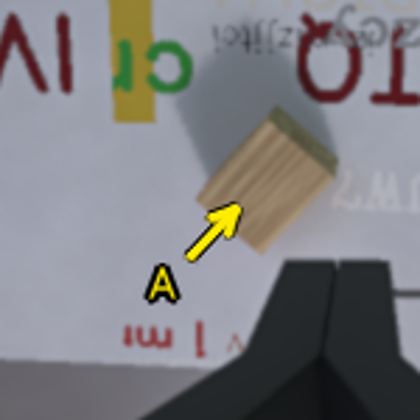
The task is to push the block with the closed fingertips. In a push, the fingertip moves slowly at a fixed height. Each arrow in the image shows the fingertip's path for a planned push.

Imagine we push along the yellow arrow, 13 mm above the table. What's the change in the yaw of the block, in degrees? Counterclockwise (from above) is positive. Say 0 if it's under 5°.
0
